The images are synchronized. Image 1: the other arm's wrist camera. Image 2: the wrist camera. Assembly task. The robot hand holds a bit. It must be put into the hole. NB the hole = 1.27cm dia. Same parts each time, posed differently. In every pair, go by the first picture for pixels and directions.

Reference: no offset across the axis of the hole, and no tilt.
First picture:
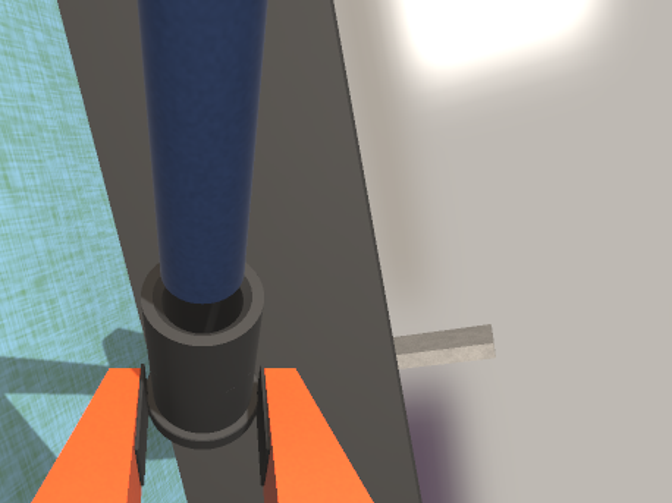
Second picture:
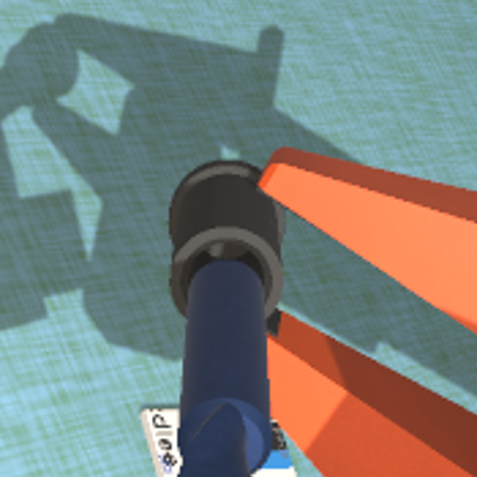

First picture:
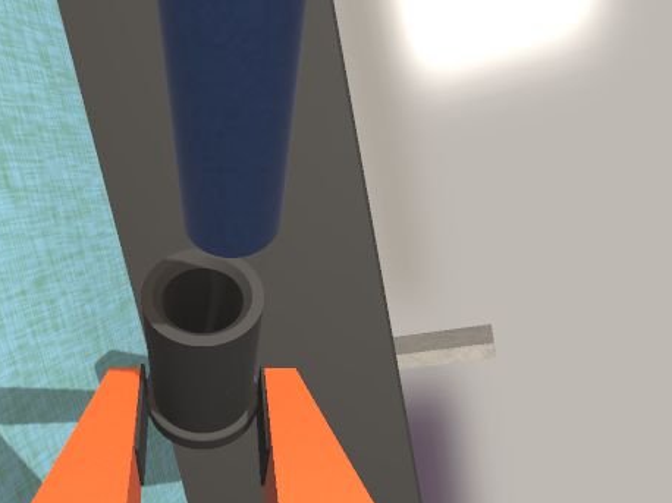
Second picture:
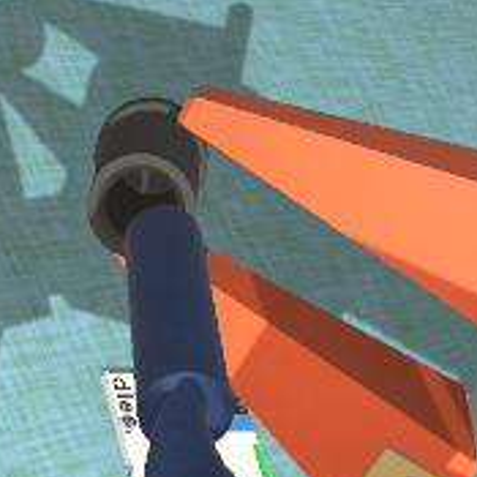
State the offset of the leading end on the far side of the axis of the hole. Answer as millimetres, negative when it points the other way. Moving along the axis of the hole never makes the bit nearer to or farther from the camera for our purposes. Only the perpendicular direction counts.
-3.1
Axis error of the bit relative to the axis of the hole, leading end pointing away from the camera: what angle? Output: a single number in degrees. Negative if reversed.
+8
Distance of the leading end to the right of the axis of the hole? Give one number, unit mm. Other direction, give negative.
+3.8
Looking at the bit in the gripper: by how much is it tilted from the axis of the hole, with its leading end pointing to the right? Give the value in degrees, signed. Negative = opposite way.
+2
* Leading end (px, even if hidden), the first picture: (231, 222)
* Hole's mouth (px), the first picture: (202, 294)
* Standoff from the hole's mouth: 18.9 mm

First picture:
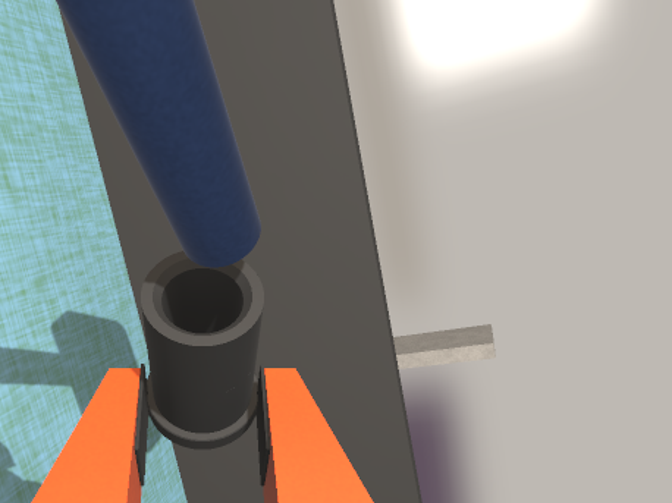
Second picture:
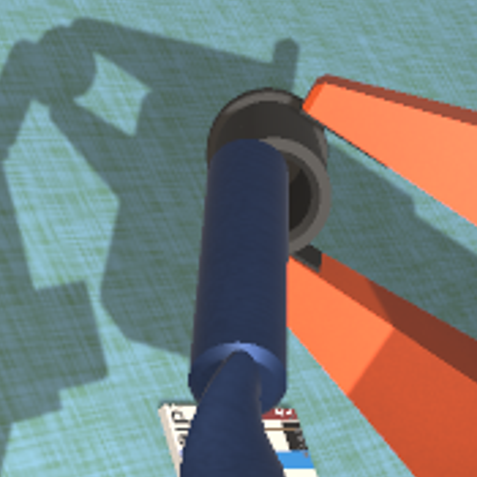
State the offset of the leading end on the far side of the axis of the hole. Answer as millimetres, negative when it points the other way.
+6.4
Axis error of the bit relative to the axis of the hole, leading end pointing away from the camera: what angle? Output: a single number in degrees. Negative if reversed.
+7
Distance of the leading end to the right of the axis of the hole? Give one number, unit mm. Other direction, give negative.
+2.8
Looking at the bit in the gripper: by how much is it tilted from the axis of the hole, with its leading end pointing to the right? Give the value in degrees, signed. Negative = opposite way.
+15
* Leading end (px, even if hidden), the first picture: (222, 237)
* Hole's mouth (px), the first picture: (202, 294)
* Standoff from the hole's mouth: 5.9 mm

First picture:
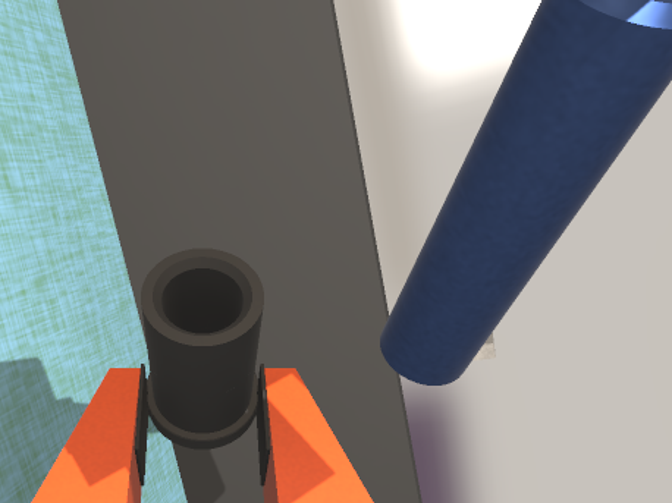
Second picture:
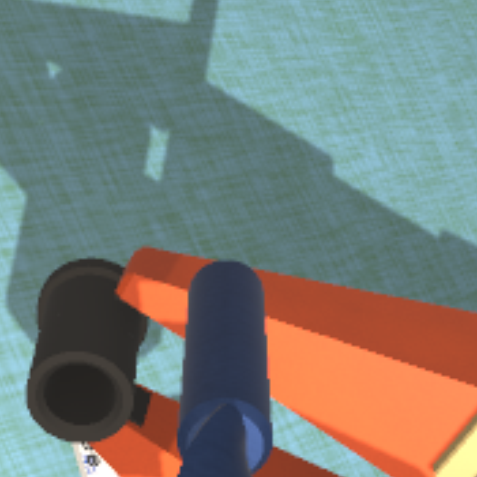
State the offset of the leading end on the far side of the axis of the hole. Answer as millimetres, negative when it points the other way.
-2.7
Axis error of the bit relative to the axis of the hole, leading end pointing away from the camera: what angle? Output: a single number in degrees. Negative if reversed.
-4
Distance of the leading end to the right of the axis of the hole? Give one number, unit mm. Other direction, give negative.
+32.8
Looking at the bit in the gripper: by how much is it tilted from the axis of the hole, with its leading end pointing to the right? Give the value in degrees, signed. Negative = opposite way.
-3
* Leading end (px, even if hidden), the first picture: (420, 354)
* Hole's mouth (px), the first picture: (202, 294)
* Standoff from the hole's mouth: 1.2 mm

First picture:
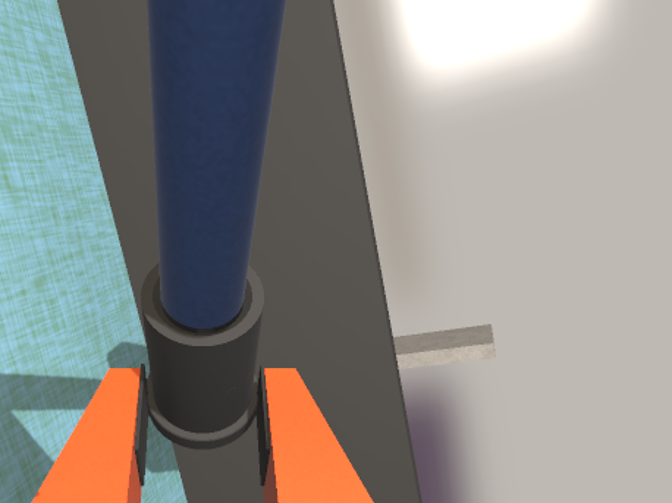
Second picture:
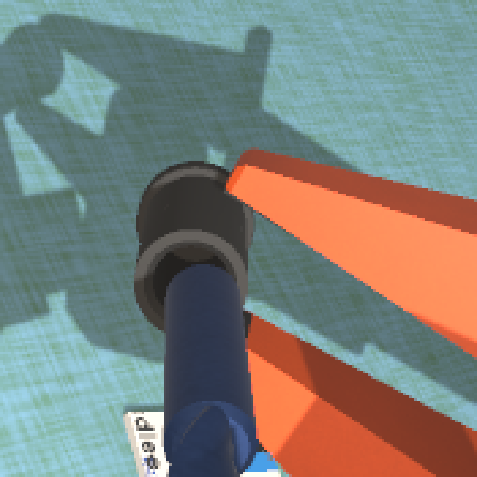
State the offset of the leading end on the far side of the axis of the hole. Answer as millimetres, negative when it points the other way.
-2.4
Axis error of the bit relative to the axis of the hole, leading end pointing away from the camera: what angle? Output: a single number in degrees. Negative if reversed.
+2
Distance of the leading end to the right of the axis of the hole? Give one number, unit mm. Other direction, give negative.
-0.1
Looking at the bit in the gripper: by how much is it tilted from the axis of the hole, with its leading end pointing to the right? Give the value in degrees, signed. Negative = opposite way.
-2
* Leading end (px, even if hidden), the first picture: (202, 298)
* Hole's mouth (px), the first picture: (202, 294)
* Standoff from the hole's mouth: 2.1 mm
